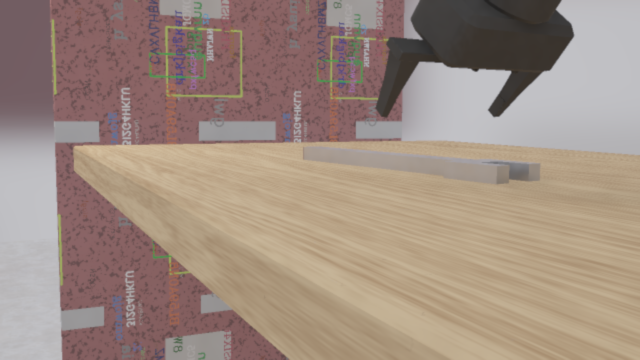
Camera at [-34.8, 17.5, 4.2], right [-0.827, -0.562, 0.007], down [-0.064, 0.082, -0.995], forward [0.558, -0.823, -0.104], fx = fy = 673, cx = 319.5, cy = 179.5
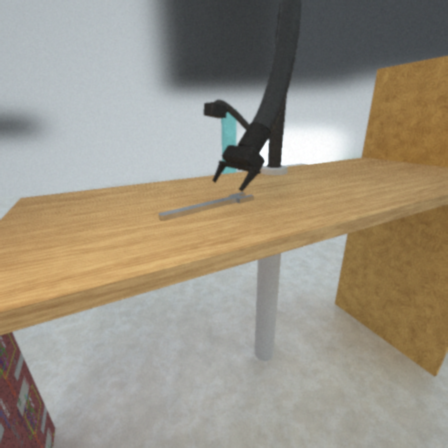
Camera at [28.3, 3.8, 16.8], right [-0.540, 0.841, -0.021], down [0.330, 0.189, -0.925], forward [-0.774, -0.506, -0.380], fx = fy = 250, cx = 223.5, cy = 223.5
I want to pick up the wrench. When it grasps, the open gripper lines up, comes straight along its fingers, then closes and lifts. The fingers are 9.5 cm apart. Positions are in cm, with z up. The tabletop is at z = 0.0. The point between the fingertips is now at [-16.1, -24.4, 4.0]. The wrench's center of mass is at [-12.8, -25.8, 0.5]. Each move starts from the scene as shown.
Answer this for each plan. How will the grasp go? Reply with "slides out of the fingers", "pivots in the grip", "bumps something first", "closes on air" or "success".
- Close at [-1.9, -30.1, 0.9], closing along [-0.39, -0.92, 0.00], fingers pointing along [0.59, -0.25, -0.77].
pivots in the grip
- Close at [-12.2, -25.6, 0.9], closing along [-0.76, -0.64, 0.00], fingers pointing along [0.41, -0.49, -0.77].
slides out of the fingers
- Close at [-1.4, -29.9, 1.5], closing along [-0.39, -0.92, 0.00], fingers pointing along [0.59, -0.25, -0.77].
closes on air
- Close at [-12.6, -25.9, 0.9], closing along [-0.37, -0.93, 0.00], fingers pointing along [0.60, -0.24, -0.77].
success
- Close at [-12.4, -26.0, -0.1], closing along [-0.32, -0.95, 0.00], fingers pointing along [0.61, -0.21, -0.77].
bumps something first
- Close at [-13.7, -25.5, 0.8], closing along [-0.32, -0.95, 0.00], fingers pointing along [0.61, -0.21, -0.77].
success
